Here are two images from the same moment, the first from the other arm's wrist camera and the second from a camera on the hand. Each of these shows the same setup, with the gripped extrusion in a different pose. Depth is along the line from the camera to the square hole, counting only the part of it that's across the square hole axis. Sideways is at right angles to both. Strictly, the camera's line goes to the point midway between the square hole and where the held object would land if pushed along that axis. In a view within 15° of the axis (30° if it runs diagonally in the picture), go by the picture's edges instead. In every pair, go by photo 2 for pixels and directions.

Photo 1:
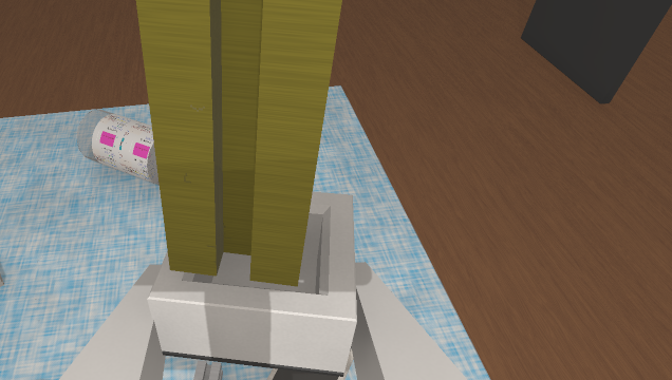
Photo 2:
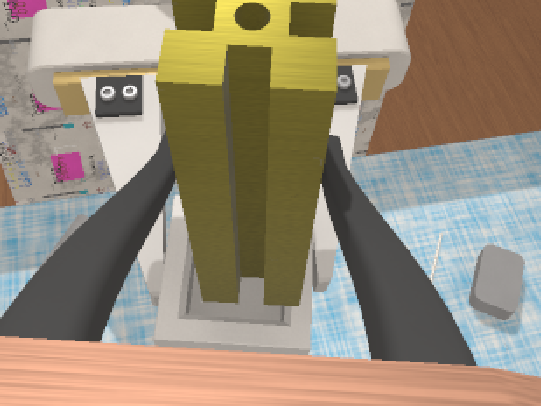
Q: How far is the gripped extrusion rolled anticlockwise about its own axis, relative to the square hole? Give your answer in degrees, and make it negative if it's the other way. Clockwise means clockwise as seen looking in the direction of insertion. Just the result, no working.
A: 0
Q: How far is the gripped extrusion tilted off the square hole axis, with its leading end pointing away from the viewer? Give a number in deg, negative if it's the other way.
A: 1
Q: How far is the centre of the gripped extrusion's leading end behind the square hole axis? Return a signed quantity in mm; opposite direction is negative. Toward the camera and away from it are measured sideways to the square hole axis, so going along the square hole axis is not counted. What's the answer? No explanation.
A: 3
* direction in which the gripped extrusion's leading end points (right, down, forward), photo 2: [-0.03, 0.55, 0.83]

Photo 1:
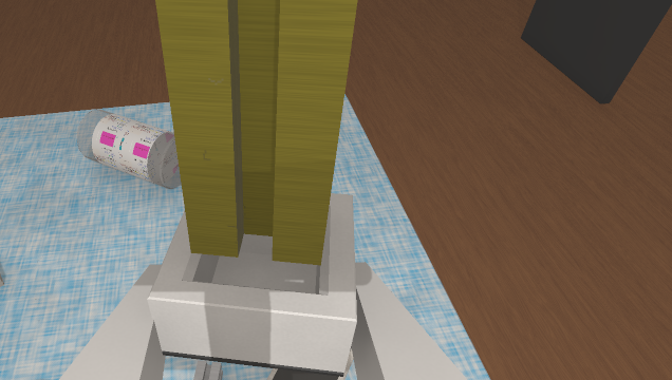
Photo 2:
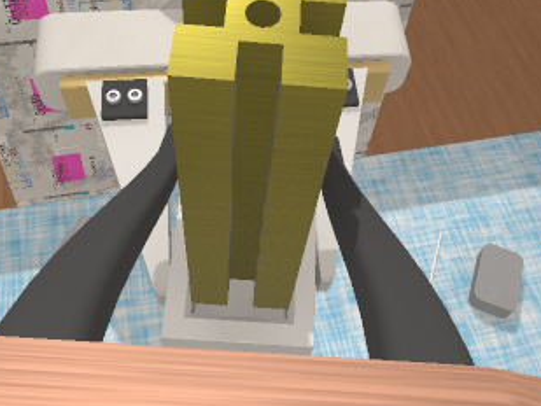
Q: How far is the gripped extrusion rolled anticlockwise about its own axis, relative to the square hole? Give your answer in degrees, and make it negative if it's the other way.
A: 0
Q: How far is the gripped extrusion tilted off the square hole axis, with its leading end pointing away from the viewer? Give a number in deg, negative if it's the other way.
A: 0
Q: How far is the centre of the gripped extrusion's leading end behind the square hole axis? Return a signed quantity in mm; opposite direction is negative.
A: 0
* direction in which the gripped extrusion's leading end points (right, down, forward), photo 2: [-0.08, 0.56, 0.82]

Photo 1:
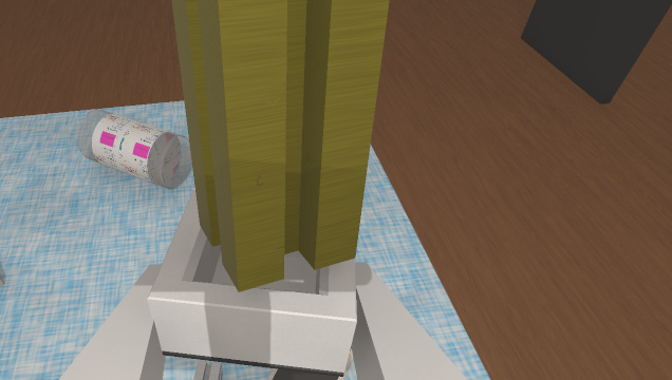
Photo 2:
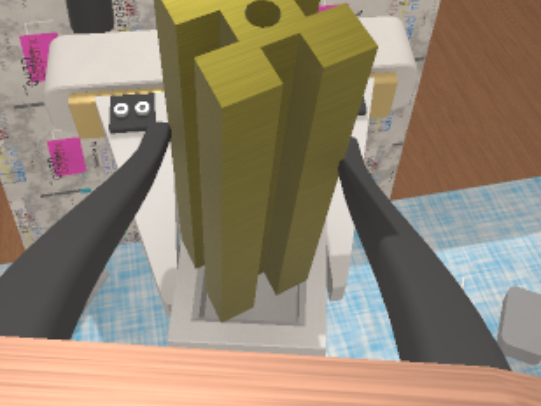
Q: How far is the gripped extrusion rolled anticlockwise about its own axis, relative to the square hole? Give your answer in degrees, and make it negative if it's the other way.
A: 30
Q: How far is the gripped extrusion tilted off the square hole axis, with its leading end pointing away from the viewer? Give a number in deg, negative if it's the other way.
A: 6
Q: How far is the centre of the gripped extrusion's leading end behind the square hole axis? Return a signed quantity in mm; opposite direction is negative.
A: 3
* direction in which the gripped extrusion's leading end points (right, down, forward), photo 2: [-0.08, 0.56, 0.82]

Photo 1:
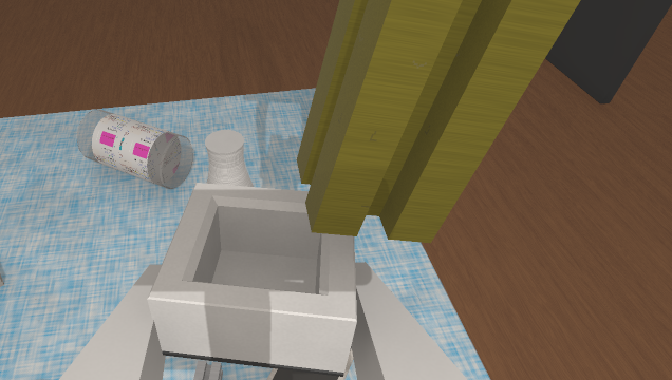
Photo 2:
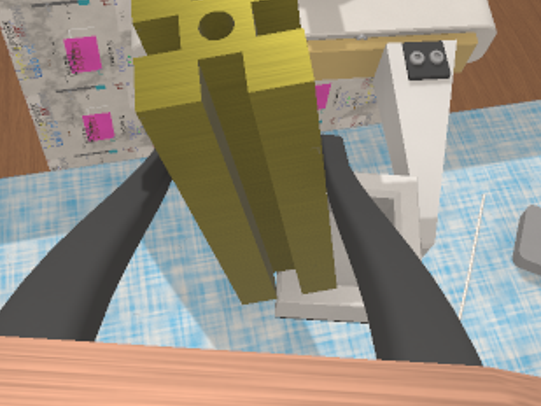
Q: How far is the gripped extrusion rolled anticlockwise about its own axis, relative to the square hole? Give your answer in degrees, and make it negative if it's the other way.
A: 11
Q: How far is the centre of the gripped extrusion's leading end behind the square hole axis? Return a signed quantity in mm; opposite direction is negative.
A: -17
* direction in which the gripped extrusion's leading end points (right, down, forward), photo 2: [0.09, 0.52, 0.85]
